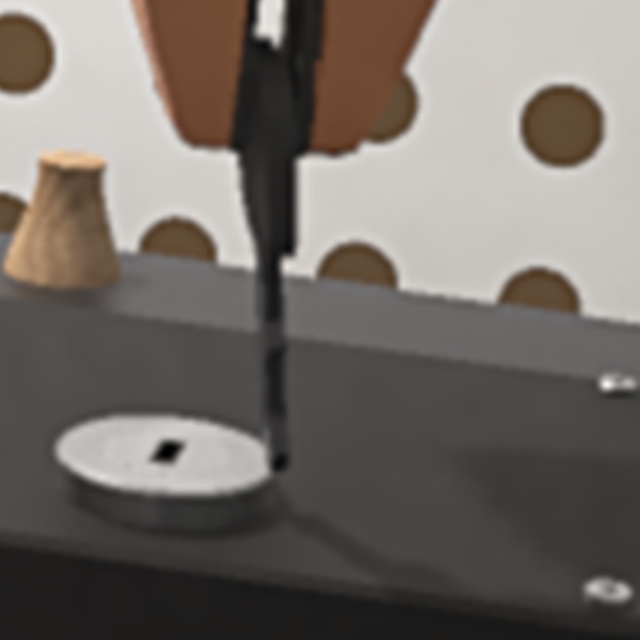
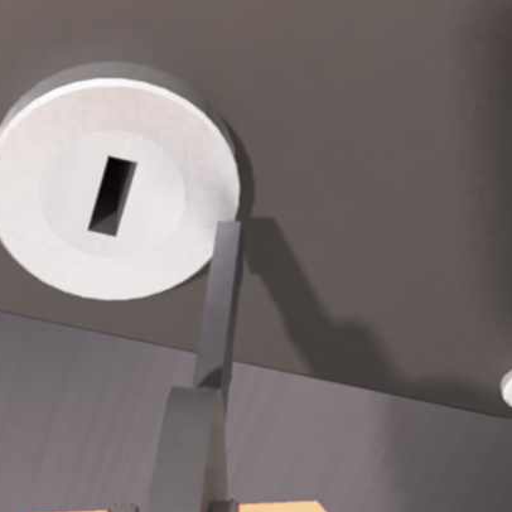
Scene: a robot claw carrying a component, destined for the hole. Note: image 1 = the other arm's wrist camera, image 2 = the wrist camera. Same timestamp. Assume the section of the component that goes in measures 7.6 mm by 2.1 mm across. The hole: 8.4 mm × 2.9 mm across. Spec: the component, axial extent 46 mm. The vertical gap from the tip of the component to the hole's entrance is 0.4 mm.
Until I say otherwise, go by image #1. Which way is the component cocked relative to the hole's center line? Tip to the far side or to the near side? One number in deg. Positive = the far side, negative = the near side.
7

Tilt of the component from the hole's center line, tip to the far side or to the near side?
Far side

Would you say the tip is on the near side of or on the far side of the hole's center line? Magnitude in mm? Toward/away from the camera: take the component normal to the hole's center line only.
2.4 mm to the near side

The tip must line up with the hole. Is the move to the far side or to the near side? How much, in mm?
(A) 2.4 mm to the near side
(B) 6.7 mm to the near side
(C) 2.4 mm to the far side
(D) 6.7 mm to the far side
C

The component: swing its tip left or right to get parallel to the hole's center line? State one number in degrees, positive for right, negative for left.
-7

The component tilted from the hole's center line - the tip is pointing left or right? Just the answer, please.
Right

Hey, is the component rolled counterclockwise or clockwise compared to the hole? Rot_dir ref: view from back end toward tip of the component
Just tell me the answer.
Counterclockwise

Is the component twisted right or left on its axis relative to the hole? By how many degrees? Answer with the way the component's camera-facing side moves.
18° right
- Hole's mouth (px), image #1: (168, 452)
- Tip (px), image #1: (276, 466)
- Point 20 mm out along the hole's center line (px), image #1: (184, 272)
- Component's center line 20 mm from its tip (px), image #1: (270, 291)
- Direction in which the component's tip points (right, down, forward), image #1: [0.02, 0.93, 0.36]
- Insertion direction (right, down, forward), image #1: [-0.10, 0.96, 0.24]
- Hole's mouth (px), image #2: (112, 196)
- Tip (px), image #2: (232, 234)
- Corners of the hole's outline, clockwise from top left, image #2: (107, 154), (138, 161), (116, 237), (86, 230)
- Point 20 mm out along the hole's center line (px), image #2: (102, 331)
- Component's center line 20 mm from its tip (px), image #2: (212, 393)
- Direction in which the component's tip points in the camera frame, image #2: [0.13, -0.47, 0.87]
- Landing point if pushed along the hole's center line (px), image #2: (232, 231)
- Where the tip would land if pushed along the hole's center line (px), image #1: (276, 470)

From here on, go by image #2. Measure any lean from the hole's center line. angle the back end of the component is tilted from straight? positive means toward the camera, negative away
-6°

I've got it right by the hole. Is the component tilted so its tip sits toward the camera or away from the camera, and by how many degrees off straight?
Tip toward the camera, 6°

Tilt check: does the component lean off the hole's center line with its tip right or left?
Right
